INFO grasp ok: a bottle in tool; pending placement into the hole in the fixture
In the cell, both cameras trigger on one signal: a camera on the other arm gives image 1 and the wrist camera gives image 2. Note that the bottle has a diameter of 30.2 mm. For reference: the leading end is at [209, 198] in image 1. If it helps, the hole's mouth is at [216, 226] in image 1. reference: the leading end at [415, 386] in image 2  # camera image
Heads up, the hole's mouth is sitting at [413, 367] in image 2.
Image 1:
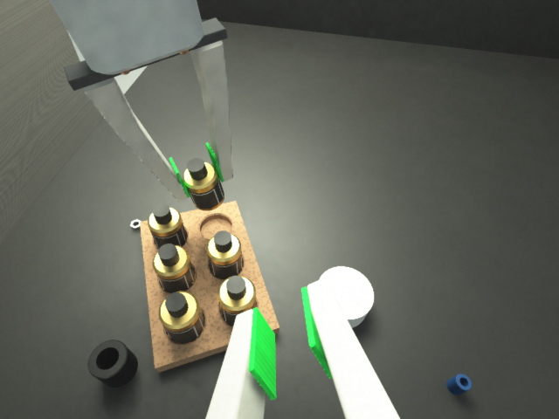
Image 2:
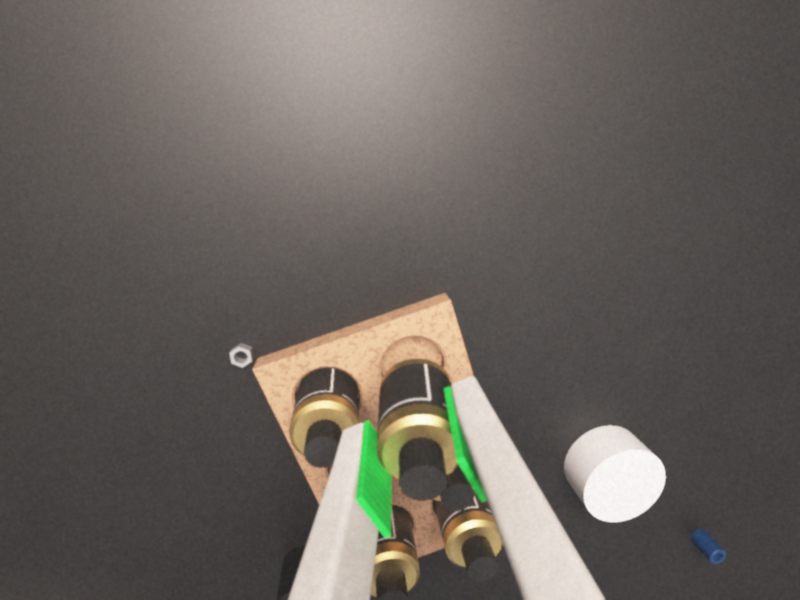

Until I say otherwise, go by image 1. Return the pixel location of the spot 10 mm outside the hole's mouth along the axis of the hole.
[215, 220]
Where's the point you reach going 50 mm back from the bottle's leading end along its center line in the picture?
[195, 164]
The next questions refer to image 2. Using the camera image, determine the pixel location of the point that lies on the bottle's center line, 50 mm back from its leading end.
[423, 483]
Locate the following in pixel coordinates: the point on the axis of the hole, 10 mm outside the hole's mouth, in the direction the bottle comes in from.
[416, 377]
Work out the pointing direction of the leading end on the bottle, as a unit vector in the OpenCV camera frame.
[-0.02, -0.40, 0.92]
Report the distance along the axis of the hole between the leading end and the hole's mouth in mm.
33 mm
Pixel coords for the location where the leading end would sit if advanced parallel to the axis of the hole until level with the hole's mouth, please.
[405, 353]
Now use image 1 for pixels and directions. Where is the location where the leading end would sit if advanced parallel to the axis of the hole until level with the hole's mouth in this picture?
[213, 219]
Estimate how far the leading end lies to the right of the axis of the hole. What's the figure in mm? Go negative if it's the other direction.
-2
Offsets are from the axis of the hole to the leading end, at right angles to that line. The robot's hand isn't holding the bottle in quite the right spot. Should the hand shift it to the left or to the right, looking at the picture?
It should shift it to the right.
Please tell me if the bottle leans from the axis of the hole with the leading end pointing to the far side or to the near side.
Far side
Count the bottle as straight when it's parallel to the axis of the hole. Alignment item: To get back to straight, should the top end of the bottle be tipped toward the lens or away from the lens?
The top end should be tipped 5° away from the lens.
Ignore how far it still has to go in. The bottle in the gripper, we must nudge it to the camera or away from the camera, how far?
To the camera, 9 mm.
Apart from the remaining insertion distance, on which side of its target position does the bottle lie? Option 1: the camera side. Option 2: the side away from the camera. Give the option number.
2
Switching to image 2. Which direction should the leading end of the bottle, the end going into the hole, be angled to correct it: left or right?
left
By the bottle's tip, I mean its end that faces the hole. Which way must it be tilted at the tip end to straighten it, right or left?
left
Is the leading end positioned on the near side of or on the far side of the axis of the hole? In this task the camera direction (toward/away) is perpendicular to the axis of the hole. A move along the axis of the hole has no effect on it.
Near side
